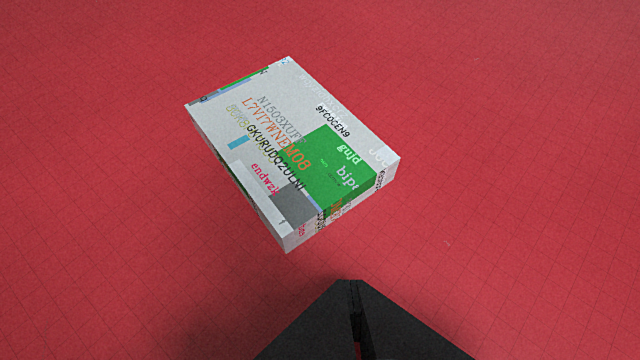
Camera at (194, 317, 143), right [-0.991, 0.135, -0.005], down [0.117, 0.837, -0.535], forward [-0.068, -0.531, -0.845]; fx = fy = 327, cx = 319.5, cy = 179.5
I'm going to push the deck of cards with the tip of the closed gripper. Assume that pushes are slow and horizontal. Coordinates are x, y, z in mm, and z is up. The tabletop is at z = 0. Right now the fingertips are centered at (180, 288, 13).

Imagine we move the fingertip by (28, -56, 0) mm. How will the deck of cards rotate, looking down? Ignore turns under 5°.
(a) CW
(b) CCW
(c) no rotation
a
